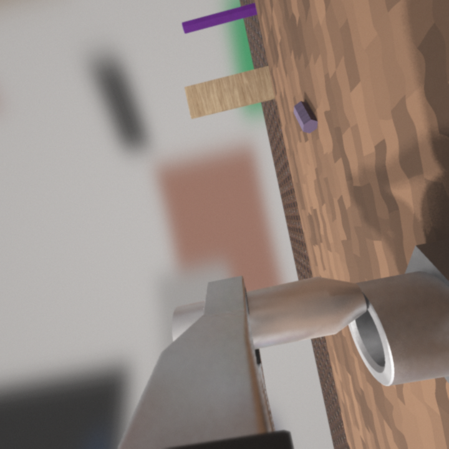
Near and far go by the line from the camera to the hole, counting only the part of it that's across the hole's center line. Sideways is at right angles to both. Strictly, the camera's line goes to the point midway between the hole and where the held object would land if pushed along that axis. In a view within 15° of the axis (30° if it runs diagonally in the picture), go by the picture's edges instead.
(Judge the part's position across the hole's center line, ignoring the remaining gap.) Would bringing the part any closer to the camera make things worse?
Yes
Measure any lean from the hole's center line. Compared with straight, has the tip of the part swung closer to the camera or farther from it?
closer
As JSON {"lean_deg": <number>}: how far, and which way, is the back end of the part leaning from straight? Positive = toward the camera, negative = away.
{"lean_deg": -1.9}
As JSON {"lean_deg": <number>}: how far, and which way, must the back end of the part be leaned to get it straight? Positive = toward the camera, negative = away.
{"lean_deg": 1.9}
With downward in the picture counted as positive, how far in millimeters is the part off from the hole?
-12.0 mm
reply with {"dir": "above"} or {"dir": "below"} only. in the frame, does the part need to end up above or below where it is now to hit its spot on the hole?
{"dir": "below"}
